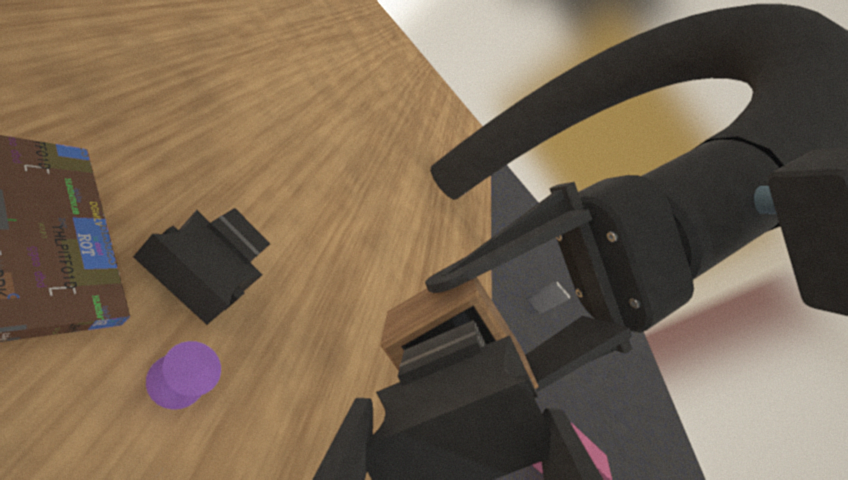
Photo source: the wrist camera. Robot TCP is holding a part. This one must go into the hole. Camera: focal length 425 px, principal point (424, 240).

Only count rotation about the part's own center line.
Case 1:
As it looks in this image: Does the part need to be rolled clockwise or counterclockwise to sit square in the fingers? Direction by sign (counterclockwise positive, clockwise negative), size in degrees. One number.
-27

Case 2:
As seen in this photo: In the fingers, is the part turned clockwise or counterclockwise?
Counterclockwise

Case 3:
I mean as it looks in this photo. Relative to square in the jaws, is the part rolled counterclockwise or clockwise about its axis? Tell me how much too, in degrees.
Counterclockwise, 27°
